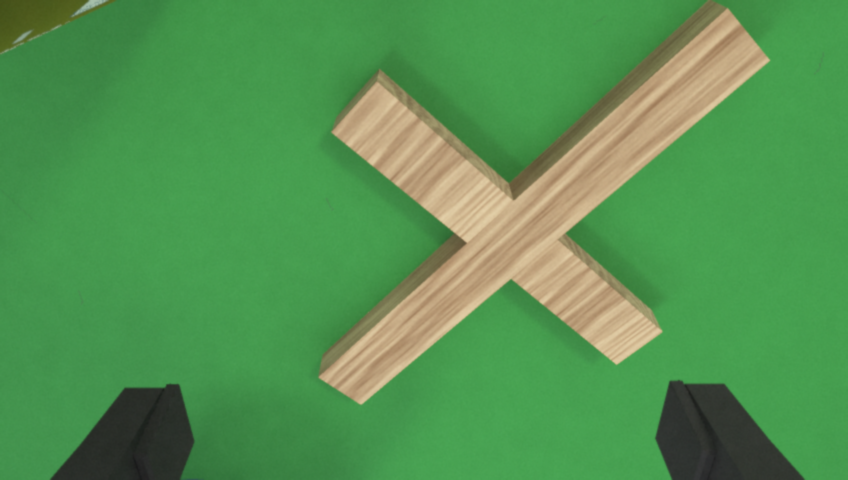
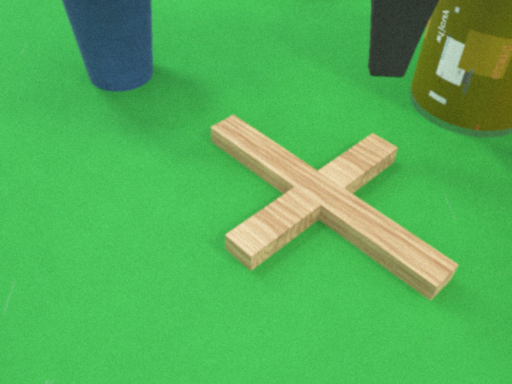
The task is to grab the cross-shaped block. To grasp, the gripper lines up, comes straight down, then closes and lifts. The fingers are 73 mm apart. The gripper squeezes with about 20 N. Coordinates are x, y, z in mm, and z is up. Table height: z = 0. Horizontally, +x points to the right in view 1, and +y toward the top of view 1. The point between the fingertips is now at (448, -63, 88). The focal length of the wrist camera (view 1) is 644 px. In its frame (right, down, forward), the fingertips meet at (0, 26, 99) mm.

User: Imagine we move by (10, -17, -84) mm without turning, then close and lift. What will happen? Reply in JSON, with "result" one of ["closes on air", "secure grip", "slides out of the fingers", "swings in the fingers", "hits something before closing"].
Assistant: {"result": "secure grip"}

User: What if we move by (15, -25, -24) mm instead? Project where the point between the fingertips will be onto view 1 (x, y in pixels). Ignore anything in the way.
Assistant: (497, 412)

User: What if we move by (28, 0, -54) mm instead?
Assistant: (547, 234)

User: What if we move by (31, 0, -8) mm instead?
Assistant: (611, 372)

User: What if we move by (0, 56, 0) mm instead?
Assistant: (425, 43)

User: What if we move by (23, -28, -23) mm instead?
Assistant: (534, 427)

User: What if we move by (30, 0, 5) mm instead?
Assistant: (626, 432)

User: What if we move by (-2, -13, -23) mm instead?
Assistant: (415, 372)
